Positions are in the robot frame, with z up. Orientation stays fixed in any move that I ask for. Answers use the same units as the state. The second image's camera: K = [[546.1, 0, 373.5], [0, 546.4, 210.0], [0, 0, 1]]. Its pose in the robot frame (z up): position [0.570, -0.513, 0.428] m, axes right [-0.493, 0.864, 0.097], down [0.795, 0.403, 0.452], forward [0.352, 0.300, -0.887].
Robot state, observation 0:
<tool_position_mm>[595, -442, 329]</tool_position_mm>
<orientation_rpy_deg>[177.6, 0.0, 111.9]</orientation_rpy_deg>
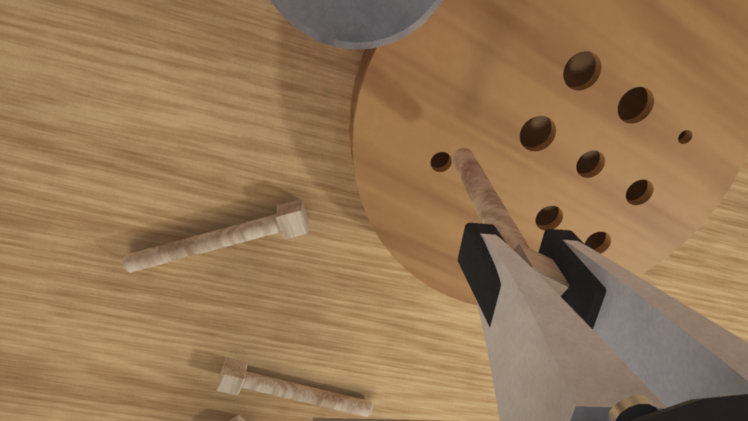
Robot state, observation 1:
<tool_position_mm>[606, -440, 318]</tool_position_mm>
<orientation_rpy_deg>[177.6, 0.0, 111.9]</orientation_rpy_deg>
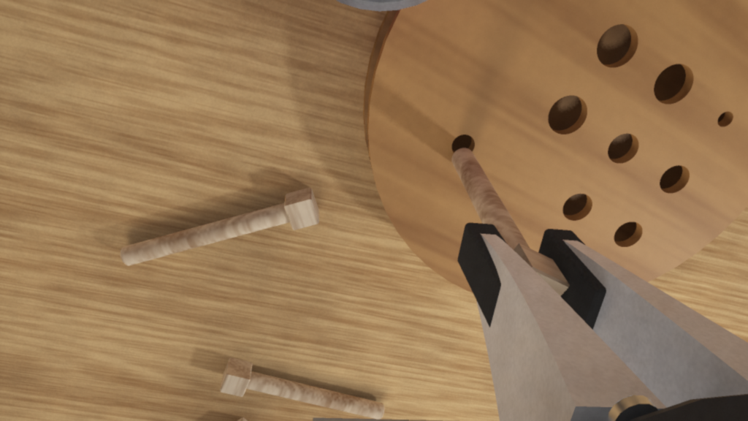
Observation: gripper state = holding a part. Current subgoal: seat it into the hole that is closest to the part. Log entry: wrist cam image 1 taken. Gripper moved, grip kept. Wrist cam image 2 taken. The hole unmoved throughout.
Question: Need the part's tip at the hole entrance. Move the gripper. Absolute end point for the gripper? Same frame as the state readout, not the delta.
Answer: [603, -442, 317]
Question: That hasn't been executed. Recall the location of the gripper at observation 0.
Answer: [595, -442, 329]
